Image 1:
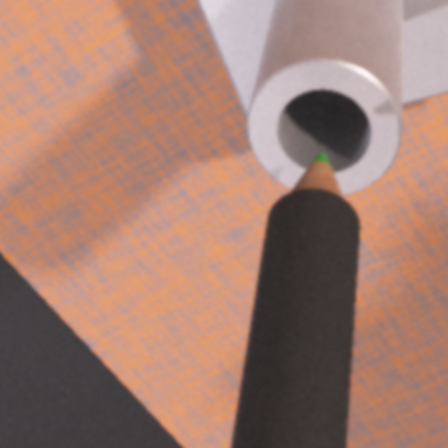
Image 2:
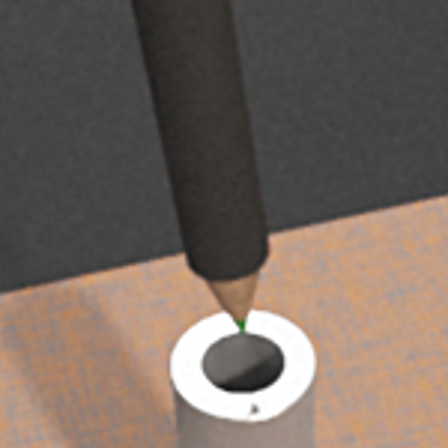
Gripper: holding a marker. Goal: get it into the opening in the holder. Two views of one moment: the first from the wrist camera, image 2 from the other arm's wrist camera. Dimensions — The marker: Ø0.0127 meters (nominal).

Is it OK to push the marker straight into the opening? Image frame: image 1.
No. Swing the marker's tail end 6° toward the viewer, pivoting on its leading end. Then guide it straight in.
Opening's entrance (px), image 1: (324, 132)
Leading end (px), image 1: (321, 155)
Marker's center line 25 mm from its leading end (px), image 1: (309, 267)
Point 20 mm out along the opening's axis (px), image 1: (315, 201)
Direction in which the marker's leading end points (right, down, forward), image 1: [0.00, -0.68, 0.73]
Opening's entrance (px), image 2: (243, 362)
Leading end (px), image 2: (242, 330)
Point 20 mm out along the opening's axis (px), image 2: (238, 273)
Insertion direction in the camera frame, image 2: [0.00, 0.72, 0.69]
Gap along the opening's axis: 7.6 mm
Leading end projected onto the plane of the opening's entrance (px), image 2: (244, 363)
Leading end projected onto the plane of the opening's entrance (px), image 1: (324, 131)
